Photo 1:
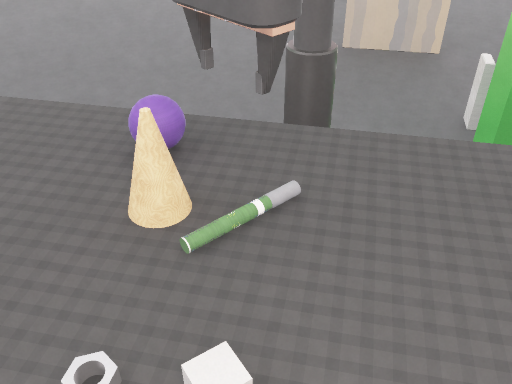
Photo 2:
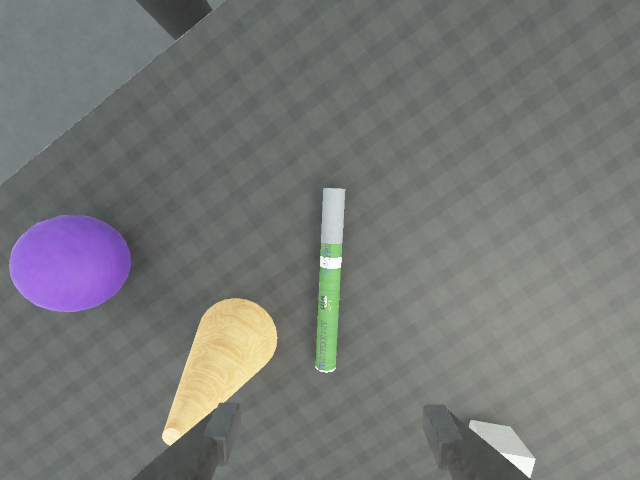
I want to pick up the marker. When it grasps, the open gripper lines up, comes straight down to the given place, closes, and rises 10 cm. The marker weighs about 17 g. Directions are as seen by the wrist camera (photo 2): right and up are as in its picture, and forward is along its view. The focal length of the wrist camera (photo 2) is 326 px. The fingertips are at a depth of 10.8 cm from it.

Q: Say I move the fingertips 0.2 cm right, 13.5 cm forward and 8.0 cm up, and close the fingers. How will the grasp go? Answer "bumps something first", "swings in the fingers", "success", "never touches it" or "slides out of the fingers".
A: success
